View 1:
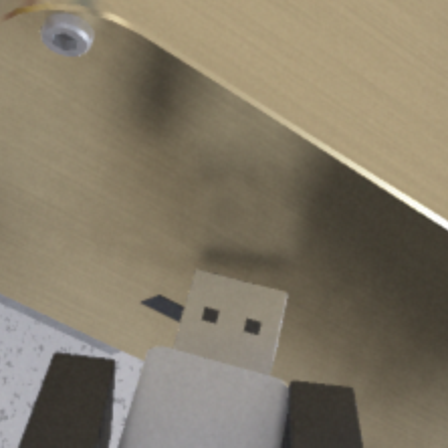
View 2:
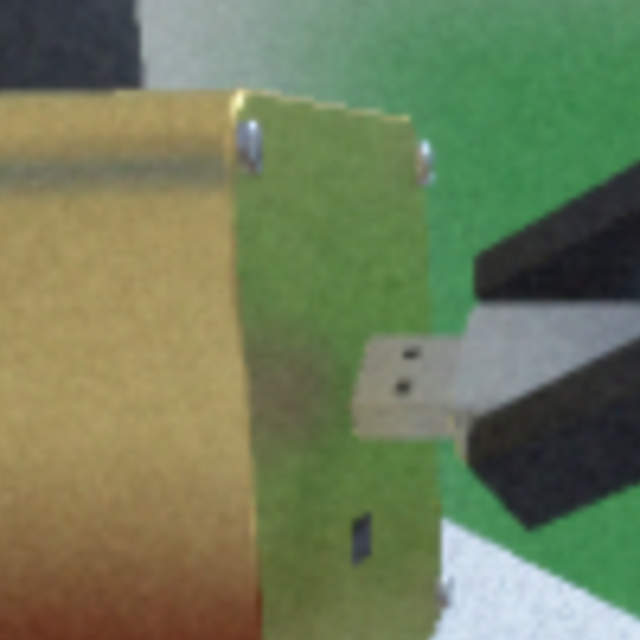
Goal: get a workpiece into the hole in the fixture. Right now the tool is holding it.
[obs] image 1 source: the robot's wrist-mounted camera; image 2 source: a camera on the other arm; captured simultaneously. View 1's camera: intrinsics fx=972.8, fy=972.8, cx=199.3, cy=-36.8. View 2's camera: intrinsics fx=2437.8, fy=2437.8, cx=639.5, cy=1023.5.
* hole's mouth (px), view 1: [183, 315]
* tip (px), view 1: [240, 288]
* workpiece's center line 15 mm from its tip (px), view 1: [211, 403]
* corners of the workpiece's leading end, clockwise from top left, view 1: [195, 267], [288, 291], [284, 308], [194, 284]
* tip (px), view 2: [362, 386]
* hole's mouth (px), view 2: [361, 538]
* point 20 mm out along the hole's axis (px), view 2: [533, 536]
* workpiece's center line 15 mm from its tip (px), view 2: [493, 385]
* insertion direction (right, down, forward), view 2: [-1.00, 0.00, 0.08]
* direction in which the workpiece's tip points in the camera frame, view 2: [-0.98, -0.04, 0.18]
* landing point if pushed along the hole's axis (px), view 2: [346, 386]
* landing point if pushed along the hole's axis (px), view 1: [242, 274]

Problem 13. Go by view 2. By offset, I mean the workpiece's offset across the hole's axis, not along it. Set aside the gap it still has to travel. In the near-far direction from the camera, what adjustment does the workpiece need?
Move it farther from the camera.

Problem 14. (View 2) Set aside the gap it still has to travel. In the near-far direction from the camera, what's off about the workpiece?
It's too near the camera.

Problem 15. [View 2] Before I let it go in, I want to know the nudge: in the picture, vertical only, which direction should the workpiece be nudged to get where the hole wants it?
Down

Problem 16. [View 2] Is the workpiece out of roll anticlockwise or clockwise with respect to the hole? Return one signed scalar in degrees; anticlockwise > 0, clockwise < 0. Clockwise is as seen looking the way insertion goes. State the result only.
37

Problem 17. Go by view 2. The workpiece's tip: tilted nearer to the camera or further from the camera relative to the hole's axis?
further

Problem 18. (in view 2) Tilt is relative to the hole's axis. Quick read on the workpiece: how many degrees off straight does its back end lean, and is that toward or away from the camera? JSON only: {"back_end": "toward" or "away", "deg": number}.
{"back_end": "toward", "deg": 6}

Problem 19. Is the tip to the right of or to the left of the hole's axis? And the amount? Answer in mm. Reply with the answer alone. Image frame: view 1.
right, 6.9 mm

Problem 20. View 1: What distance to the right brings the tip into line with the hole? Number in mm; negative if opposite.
-6.9
